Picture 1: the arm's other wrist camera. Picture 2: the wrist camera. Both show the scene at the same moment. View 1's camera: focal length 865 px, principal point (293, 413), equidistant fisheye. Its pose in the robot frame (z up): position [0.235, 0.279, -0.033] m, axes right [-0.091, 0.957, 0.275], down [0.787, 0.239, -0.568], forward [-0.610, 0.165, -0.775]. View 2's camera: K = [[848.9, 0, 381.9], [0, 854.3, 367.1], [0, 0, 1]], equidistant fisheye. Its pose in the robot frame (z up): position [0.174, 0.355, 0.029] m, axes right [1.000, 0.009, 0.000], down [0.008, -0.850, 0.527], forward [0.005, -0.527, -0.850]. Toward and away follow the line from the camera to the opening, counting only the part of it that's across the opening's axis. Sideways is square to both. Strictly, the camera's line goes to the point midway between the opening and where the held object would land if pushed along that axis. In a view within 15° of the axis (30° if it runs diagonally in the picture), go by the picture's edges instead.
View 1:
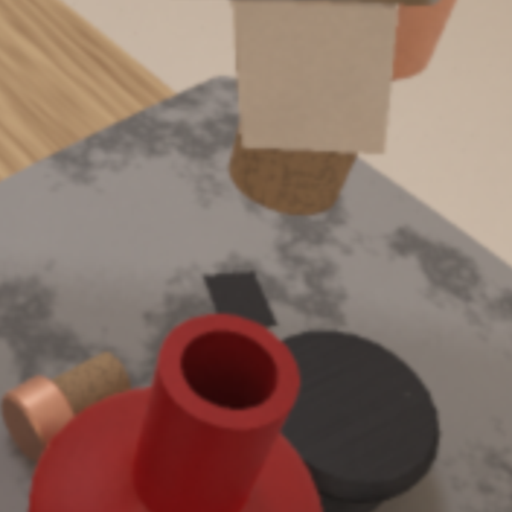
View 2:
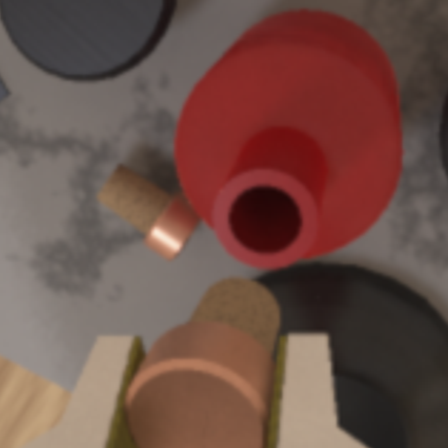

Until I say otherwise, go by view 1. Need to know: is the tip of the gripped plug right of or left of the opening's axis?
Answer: left
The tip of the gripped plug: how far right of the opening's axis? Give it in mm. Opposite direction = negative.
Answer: -1.8
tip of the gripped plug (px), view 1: (283, 179)
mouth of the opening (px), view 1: (229, 368)
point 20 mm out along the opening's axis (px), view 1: (262, 279)
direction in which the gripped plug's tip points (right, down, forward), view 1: [-0.28, 0.61, 0.75]
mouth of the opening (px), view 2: (265, 220)
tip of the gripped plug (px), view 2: (239, 314)
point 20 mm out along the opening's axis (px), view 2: (251, 260)
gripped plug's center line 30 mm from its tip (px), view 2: (198, 417)
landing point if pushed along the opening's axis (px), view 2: (266, 228)
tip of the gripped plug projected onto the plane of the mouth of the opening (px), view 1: (218, 366)
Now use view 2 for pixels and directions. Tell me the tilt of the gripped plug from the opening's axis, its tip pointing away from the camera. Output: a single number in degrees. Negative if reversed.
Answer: -1
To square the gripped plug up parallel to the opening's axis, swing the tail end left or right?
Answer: right
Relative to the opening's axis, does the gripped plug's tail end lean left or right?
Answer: left
